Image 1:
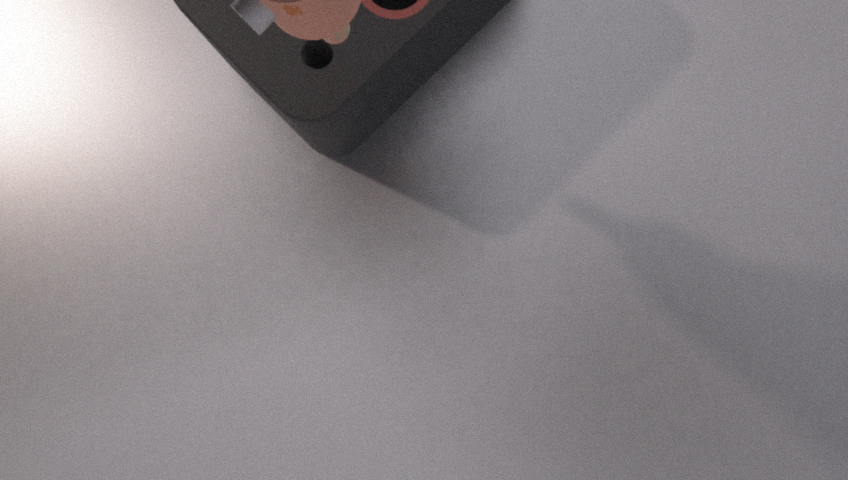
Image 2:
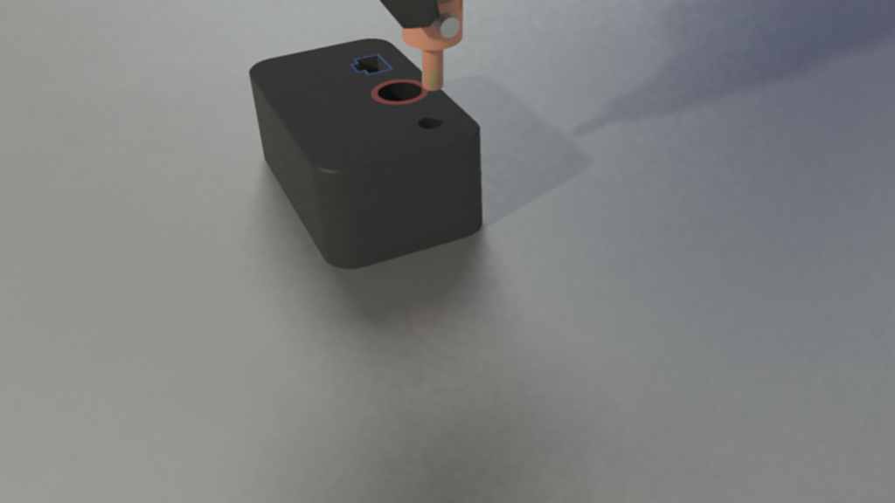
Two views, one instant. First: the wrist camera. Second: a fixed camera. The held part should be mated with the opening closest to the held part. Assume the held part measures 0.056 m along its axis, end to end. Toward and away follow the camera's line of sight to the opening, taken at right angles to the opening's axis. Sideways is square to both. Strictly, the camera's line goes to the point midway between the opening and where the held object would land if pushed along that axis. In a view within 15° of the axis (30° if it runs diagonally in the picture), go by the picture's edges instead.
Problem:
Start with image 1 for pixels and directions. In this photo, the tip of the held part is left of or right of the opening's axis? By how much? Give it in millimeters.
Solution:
right, 4.9 mm

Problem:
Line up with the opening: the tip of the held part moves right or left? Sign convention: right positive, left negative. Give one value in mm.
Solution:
-4.9
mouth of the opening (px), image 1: (317, 53)
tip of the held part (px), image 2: (433, 85)
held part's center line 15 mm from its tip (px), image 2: (432, 35)
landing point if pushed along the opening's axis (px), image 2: (434, 114)

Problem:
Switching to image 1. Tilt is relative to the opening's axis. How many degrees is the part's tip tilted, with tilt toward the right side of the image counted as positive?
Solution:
5.2°

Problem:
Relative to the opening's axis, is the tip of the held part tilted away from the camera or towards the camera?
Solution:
away

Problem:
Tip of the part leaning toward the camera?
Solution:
No
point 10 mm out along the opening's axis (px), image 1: (306, 29)
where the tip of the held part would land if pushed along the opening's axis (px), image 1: (342, 50)
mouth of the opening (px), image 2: (430, 122)
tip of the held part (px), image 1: (335, 29)
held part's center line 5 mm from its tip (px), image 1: (328, 17)
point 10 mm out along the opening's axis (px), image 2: (428, 89)

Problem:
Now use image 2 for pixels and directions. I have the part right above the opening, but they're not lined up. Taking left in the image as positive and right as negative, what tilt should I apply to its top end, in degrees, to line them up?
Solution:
2.3°

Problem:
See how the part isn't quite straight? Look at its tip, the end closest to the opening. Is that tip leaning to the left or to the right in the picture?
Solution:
Left
